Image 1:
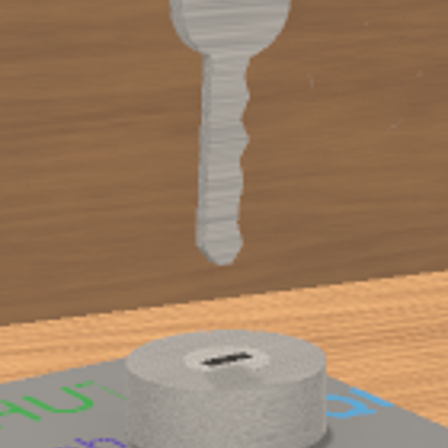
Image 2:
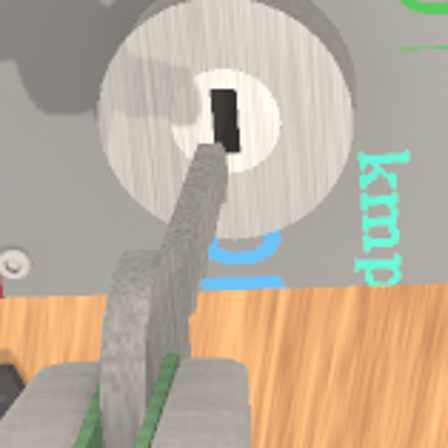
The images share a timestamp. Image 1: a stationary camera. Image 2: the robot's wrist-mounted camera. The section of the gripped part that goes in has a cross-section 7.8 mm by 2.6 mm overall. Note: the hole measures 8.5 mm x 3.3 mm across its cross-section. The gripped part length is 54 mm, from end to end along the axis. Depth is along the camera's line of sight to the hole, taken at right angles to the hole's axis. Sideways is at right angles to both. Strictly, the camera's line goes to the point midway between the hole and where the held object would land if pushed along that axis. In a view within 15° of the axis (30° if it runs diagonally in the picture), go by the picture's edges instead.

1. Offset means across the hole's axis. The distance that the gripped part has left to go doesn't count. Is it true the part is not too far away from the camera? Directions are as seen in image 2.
Yes
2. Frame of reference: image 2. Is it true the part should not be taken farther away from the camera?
No
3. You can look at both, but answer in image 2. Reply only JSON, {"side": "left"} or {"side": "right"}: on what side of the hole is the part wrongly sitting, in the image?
{"side": "right"}
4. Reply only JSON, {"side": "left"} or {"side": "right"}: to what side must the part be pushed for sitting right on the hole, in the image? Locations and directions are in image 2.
{"side": "left"}
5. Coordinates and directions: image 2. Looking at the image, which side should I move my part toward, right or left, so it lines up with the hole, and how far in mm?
Left, 0.7 mm
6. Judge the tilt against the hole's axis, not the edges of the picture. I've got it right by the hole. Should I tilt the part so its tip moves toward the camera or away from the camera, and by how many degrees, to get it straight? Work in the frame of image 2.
Tip away from the camera, 2°
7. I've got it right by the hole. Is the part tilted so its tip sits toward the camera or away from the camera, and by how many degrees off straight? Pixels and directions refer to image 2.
Tip toward the camera, 2°
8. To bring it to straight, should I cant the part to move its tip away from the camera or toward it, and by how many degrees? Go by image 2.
Tip away from the camera, 2°
